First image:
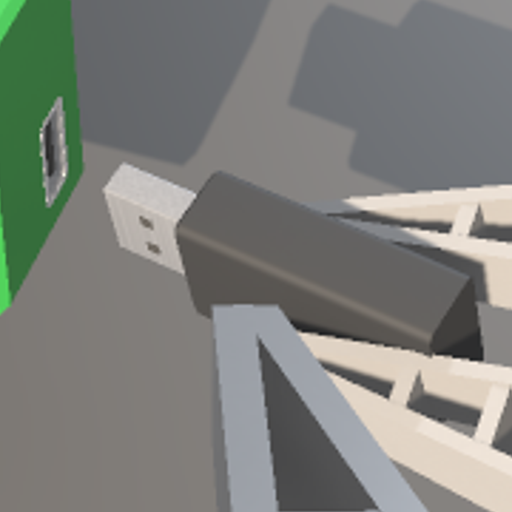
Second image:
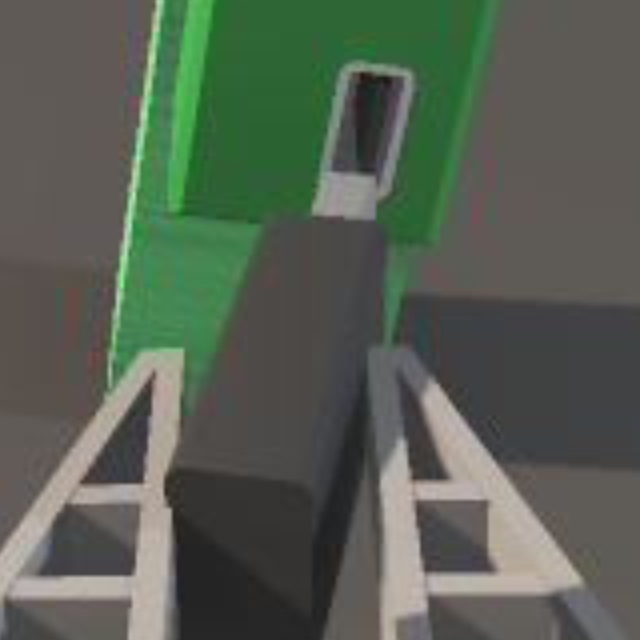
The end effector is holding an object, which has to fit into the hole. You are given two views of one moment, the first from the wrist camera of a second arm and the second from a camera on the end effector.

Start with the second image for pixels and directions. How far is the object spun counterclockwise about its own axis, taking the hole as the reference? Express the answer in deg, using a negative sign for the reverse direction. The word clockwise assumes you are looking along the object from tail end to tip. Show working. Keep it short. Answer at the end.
Across its tip, its midline runs from (323, 229) to (374, 234)
Matched to the hole, that would run from (324, 226) to (374, 238)
So it's rolled about 10° counterclockwise
Final answer: 10

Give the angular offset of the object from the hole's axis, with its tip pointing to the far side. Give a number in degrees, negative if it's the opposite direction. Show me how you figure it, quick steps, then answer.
Tip at (349, 232)
30 mm back along its center line: (283, 441)
If it were straight, that would be at (366, 468)
The difference has a component of 26.4 px to the near side
At about 10.14 px/mm, that's 26.4 / 10.14 = 2.6 mm
Its tail end leans asin(2.6 / 30) = 5° that way, so its tip points to the far side
Final answer: 5

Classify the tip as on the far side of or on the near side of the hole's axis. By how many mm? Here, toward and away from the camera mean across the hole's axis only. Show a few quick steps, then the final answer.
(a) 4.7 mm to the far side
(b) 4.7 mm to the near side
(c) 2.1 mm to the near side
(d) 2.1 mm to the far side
The second image: tip at (349, 232), hole at (365, 132)
The first image: tip at (120, 204), hole at (54, 152)
Let g be the gap along the axis, d the offset away from the second image's camera, and s the offset to the right in the second image
s ≈ -2.1 mm
In the second image it looks 8.6 mm out along the axis: 0.54 g + 0.84 d + 0.01 s = 8.6
In the first image it looks 9.2 mm out along the axis: 0.95 g + 0.27 d + 0.14 s = 9.2
Solving: g = 8.7 mm, d = 4.7 mm
Final answer: a
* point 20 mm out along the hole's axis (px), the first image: (211, 193)
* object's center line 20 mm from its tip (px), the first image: (263, 266)
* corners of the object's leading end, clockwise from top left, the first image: (122, 161), (138, 219), (118, 246), (101, 189)
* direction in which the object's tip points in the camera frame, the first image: [-0.81, -0.33, 0.49]
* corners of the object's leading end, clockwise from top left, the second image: (324, 170), (376, 175), (373, 292), (323, 287)
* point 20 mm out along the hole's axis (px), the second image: (377, 265)
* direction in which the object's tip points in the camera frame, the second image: [0.22, -0.48, 0.85]
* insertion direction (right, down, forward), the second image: [0.02, -0.55, 0.83]
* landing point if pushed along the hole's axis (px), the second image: (345, 177)
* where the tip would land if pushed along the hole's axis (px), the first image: (53, 186)
